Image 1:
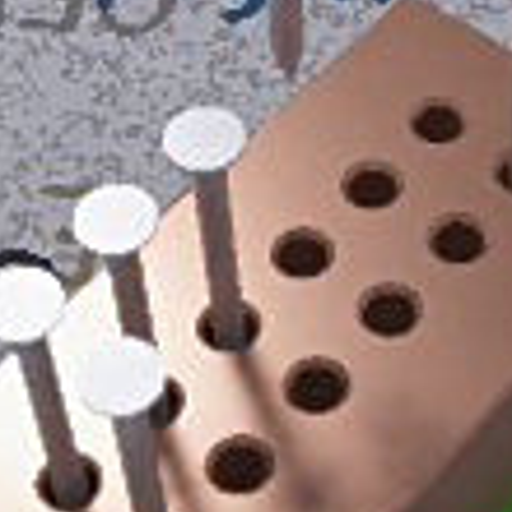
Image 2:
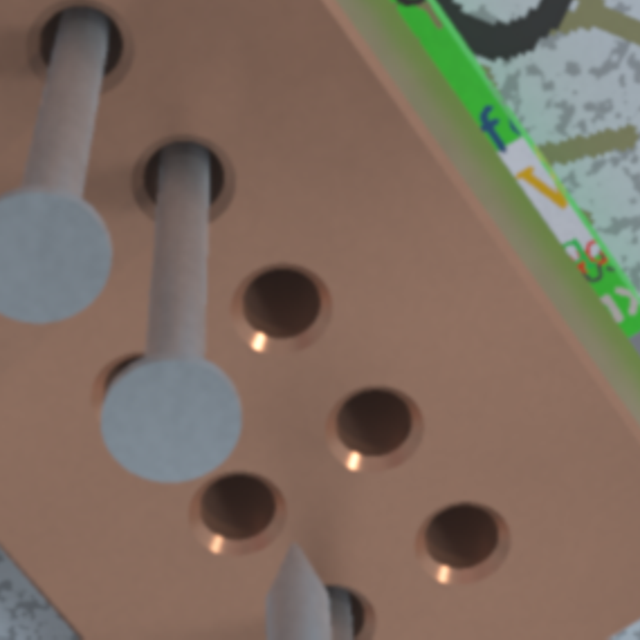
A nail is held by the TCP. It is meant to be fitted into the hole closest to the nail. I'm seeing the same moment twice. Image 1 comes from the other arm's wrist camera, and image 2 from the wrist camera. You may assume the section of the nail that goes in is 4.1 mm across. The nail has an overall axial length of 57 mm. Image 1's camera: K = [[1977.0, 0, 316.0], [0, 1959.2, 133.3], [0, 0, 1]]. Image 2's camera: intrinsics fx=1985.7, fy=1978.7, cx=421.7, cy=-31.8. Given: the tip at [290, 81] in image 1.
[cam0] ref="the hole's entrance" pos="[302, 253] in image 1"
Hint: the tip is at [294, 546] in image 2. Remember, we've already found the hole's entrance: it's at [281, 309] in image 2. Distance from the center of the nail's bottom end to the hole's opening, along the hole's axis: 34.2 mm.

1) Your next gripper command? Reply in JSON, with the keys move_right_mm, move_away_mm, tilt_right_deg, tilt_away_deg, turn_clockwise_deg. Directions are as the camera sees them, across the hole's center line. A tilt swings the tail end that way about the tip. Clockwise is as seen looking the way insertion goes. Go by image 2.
{"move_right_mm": 0.0, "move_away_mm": -0.1, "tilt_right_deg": 0, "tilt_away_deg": 0, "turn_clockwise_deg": 0}
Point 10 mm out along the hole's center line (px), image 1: [299, 206]
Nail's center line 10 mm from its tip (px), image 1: [285, 23]
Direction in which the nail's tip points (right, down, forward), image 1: [0.04, 0.64, 0.77]
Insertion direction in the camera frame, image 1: [0.04, 0.64, 0.77]
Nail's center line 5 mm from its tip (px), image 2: [296, 590]
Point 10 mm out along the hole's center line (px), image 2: [284, 368]
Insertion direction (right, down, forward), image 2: [-0.09, -0.31, 0.95]
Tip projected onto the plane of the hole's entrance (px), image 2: [281, 310]
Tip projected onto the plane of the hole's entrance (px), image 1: [303, 252]
